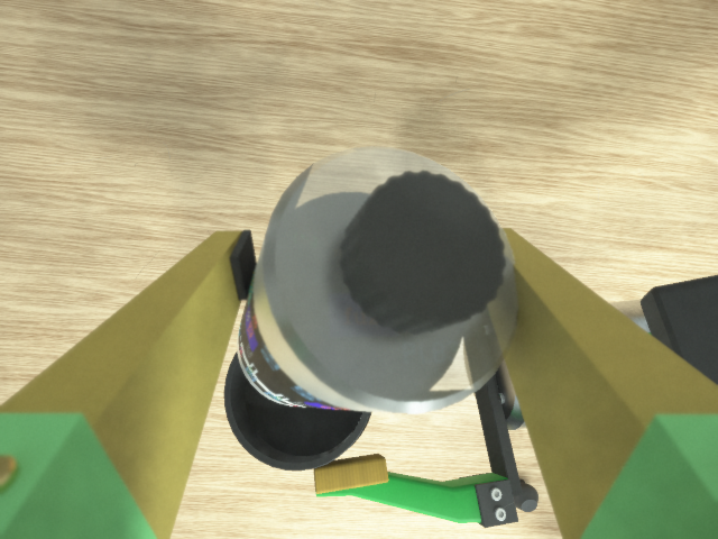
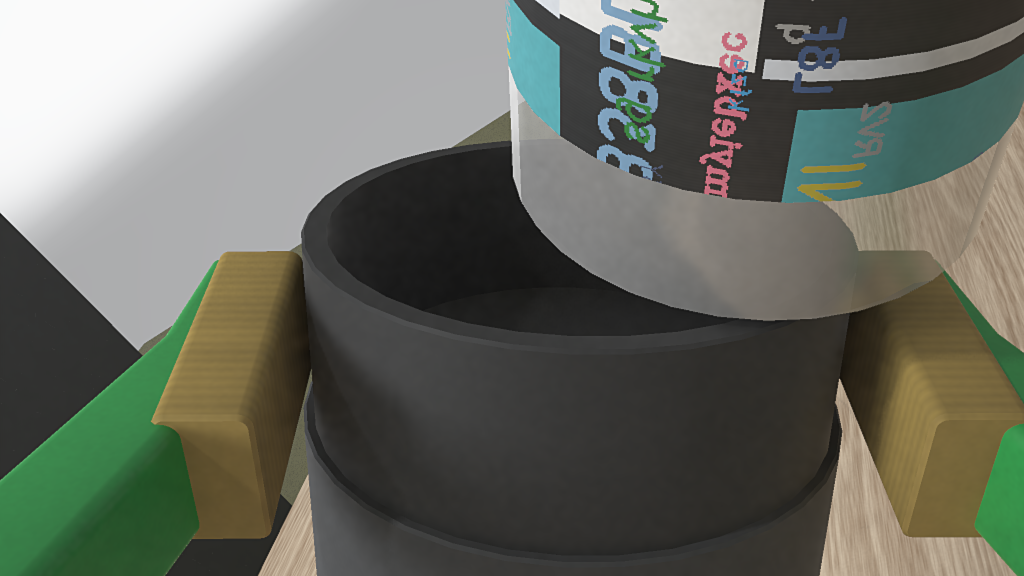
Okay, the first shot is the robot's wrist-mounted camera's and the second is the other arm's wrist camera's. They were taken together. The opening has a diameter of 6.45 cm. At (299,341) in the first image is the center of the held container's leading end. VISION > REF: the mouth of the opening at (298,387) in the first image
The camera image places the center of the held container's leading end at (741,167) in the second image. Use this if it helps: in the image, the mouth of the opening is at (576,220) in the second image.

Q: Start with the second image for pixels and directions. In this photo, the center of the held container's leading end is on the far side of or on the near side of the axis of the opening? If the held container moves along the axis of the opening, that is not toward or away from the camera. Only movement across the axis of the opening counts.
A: near side

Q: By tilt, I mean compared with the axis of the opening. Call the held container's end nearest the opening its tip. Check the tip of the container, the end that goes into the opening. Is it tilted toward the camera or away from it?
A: Away from it

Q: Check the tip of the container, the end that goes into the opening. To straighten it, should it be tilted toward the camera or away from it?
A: Toward the camera

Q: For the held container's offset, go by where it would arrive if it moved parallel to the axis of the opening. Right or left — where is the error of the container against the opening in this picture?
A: Right

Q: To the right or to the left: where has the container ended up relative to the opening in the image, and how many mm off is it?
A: To the right, 20 mm
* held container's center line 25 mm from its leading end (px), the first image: (310,333)
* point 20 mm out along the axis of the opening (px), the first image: (291,386)
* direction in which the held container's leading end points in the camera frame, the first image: [-0.30, 0.31, 0.90]
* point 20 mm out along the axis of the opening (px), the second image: (582,68)
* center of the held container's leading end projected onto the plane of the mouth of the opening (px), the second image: (734,232)
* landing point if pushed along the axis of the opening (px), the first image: (302,344)
